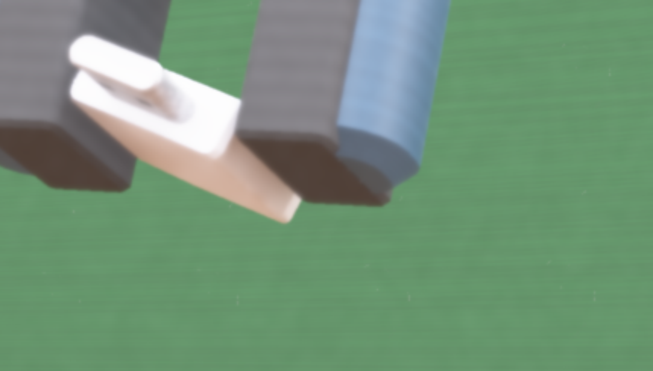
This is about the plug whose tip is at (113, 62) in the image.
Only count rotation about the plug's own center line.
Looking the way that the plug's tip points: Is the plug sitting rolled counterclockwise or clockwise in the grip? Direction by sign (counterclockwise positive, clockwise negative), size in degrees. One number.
18.3
